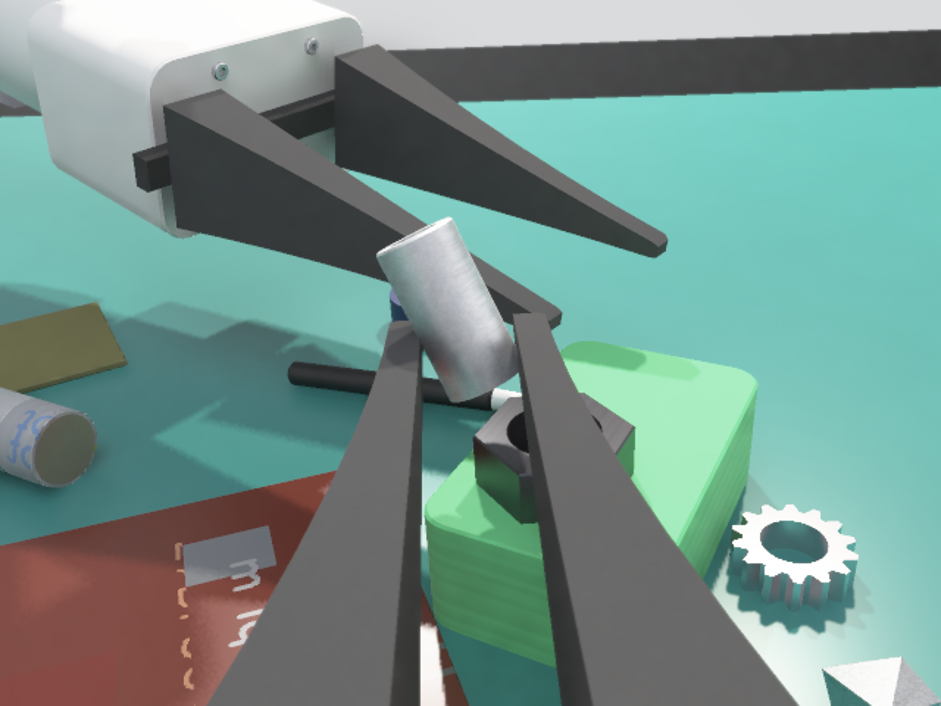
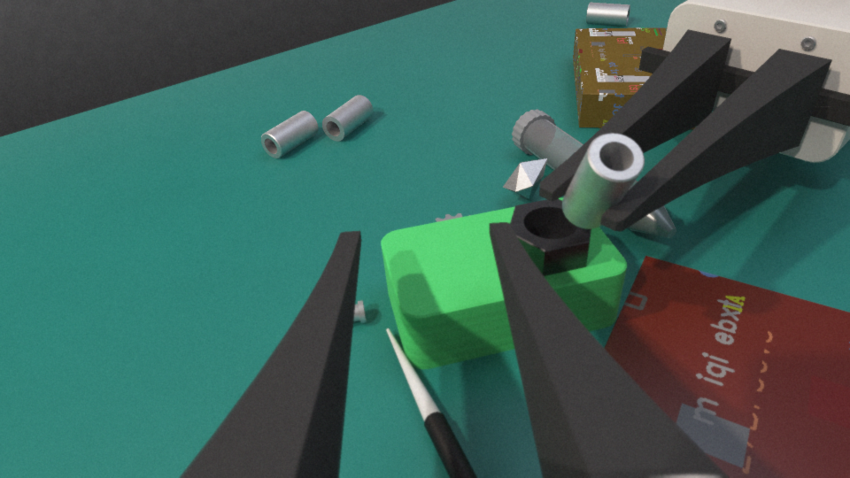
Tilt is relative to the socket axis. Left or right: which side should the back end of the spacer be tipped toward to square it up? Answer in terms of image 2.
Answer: Left
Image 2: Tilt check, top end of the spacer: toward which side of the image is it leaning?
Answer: Right
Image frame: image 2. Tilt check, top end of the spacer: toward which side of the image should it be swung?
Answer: Left
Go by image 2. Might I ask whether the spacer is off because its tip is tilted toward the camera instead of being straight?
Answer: No
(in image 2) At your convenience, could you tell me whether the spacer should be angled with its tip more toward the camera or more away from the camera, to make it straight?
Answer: Toward
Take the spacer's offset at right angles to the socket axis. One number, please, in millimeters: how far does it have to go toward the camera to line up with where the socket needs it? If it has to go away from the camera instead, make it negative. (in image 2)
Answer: -7 mm
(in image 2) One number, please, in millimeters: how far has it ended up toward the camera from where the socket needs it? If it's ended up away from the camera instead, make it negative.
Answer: +7 mm
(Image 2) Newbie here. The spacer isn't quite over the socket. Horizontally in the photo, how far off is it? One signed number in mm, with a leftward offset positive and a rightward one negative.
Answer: -11 mm
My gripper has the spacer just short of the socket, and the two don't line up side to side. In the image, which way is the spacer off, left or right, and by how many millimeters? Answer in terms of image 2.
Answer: Right, 11 mm
